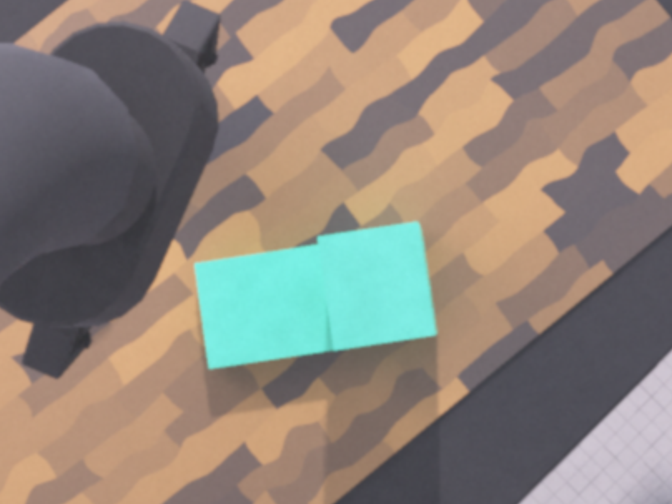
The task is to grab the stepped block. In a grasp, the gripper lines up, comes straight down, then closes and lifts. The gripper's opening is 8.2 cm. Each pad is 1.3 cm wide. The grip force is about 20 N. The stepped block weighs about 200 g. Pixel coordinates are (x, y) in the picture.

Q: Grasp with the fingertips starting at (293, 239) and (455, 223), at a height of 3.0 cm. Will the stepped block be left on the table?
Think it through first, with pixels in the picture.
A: Way in: clear.
The fingers overlap it by 3.5 cm from their tips.
Width at the pads: 4.8 cm
Once gripped, the pads press on it head-on.
Weight: about 200 g
Center of mass: (355, 291), 3.0 cm horizontally from the middle of where it's gripped
The pads can hold that.
Answer: No
